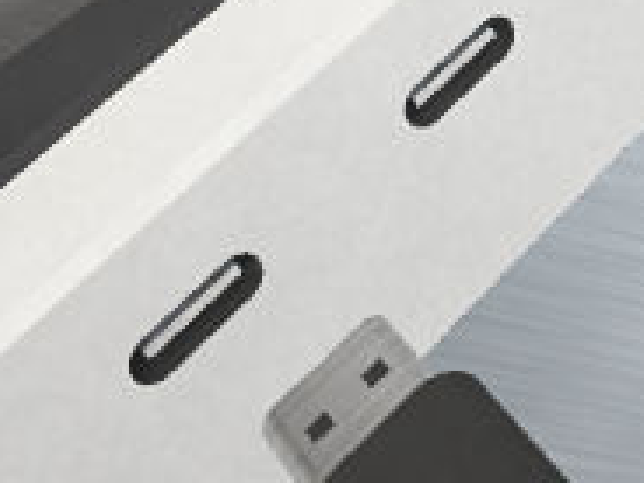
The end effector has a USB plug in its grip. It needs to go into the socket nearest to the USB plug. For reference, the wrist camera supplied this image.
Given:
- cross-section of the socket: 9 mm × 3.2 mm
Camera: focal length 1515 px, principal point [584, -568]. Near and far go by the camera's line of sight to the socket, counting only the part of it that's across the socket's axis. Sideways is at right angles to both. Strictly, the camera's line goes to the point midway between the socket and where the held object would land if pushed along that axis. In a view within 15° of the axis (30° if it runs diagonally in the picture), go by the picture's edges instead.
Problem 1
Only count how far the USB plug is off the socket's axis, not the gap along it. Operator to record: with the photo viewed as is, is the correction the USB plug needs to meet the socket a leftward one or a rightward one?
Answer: Leftward
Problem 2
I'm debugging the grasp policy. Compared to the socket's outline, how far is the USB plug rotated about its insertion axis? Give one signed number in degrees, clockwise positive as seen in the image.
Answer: 4°
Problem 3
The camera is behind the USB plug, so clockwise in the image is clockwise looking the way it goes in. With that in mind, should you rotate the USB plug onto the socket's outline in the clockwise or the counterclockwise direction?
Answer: Rotate it in the counterclockwise direction.
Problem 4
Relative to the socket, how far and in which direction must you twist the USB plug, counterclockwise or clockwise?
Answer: Twist it 4° counterclockwise.
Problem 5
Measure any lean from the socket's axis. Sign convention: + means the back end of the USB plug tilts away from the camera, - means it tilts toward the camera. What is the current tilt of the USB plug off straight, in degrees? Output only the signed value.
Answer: +10
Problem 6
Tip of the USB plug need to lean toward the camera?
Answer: No
